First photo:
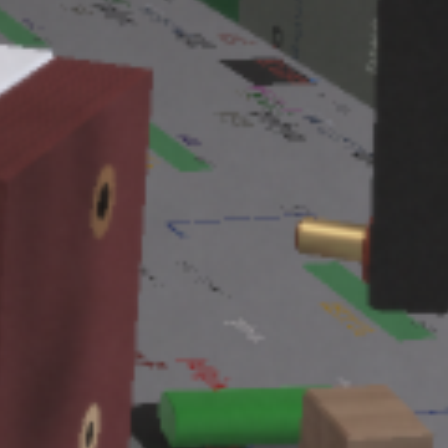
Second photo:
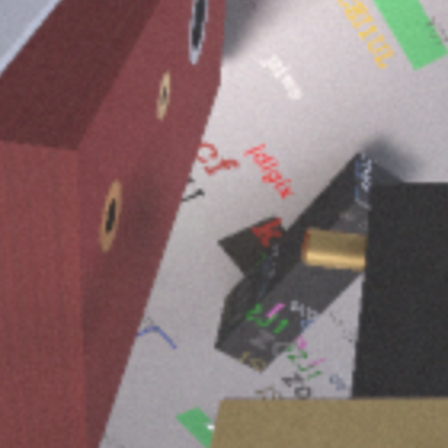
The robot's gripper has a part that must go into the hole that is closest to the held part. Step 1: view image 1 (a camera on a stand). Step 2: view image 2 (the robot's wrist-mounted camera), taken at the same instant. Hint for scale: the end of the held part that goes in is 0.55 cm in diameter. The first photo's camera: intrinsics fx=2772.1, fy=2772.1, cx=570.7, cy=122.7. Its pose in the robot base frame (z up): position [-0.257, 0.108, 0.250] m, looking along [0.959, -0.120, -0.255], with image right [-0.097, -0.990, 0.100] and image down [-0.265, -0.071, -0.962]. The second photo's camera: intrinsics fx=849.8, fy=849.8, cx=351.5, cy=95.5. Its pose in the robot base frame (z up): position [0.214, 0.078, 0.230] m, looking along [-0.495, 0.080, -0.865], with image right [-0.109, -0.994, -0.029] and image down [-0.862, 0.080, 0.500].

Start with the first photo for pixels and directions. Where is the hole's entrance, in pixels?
(103, 201)

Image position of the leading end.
(297, 234)

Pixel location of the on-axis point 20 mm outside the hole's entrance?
(235, 220)

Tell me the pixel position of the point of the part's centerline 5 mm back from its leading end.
(331, 239)

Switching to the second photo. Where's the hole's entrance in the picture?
(110, 216)

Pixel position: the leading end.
(303, 245)

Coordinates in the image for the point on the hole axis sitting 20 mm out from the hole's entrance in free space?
(240, 232)

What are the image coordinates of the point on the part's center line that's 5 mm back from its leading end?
(334, 249)

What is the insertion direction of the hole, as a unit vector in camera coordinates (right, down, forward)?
[-0.99, -0.13, -0.04]

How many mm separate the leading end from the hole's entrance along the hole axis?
29.7 mm

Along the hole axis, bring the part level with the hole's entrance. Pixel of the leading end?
(111, 221)

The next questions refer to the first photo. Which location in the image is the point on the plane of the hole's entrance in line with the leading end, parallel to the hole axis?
(100, 206)
